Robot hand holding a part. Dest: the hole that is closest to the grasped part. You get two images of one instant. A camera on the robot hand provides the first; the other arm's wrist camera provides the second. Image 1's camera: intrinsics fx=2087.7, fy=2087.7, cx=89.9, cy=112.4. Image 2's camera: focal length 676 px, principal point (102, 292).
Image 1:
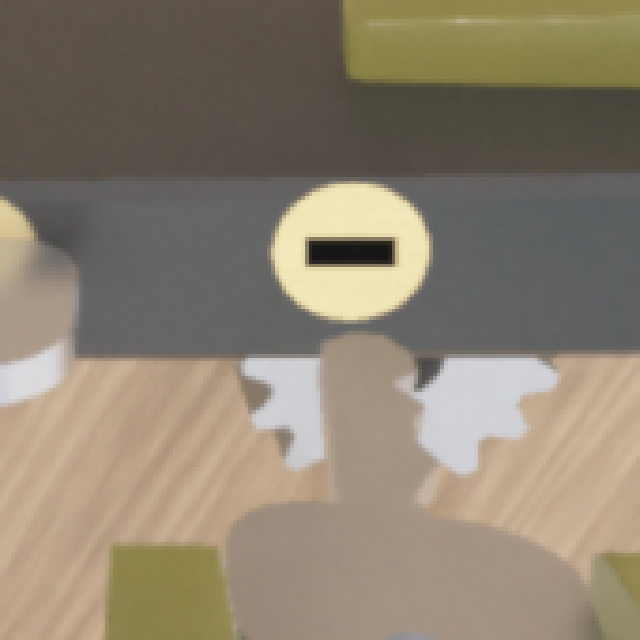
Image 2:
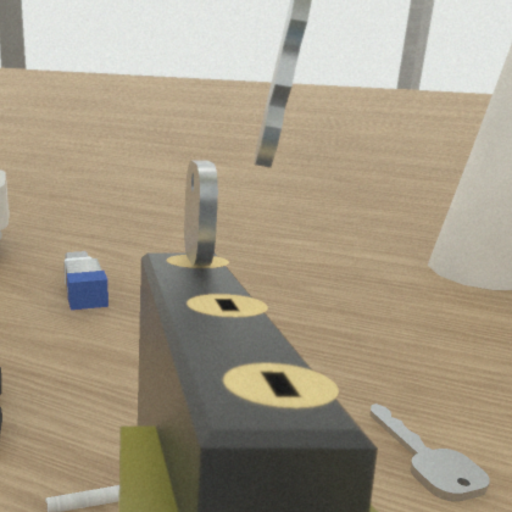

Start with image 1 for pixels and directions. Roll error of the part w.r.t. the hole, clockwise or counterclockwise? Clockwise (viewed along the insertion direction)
Clockwise
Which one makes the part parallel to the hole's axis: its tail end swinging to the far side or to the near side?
Far side
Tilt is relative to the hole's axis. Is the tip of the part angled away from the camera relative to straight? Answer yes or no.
yes
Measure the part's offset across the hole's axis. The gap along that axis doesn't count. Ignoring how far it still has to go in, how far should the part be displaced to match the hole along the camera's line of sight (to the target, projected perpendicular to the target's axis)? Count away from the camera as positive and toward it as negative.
+4.3 mm
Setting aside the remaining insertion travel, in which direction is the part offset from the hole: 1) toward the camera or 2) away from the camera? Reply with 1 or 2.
1
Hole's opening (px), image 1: (351, 252)
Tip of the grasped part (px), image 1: (367, 349)
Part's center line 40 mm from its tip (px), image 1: (405, 612)
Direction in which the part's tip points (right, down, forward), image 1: [0.07, -0.26, 0.96]
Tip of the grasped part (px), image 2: (262, 166)
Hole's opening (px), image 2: (226, 305)
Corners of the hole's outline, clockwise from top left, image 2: (214, 298), (231, 298), (240, 311), (222, 311)
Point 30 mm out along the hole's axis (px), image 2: (237, 120)
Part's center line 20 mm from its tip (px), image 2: (293, 34)
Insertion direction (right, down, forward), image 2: [-0.01, 0.96, 0.26]
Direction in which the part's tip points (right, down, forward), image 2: [-0.18, 0.95, 0.25]
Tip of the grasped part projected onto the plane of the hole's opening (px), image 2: (252, 305)
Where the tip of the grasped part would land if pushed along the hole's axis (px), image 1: (350, 207)
